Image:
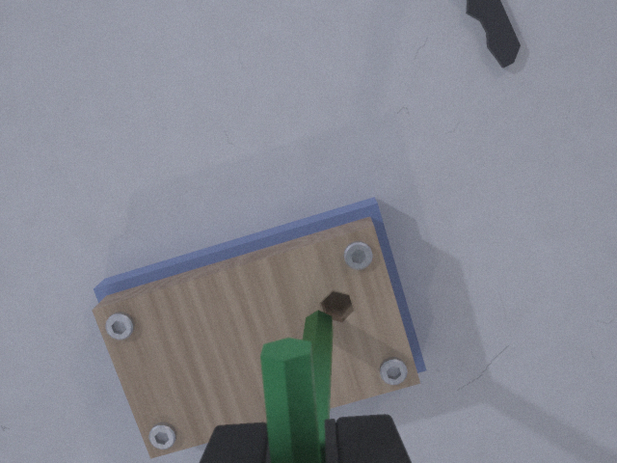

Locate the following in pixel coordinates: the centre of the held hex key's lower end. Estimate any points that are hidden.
(319, 323)
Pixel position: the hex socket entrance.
(337, 307)
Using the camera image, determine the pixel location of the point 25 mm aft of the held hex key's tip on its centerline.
(315, 369)
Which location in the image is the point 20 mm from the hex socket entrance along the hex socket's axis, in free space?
(340, 338)
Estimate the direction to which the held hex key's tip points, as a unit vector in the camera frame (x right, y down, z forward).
[0.05, -0.24, 0.97]
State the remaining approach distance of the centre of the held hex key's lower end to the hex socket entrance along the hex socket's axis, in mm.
1.9 mm
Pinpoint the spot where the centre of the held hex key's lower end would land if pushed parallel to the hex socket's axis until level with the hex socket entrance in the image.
(319, 320)
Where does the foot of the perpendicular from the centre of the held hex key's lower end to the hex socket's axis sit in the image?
(337, 310)
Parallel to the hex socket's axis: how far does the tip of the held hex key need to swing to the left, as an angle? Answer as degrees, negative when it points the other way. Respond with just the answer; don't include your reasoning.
+2.2
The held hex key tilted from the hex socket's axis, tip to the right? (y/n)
yes
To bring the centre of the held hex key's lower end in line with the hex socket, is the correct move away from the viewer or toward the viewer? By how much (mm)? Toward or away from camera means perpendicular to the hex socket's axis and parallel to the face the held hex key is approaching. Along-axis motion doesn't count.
3.1 mm toward
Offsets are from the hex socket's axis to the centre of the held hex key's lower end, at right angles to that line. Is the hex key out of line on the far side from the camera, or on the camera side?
On the far side from the camera, 3.1 mm.
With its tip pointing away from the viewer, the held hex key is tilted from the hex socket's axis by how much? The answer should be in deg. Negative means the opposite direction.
-1.6
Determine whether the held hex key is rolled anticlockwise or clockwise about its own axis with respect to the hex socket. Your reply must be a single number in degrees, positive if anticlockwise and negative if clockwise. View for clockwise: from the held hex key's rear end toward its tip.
-13.0
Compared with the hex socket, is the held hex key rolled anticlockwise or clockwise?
clockwise
